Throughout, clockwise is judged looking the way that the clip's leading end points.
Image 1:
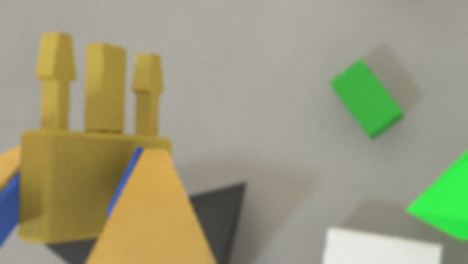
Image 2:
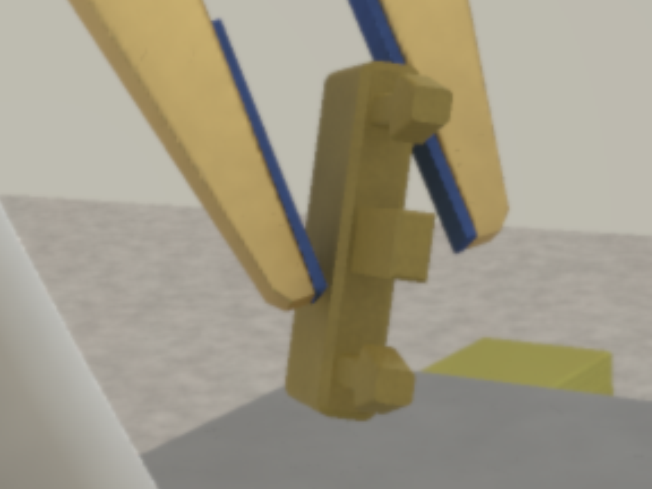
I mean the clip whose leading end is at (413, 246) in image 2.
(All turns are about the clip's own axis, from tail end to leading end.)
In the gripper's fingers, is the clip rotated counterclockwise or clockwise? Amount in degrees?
26° counterclockwise
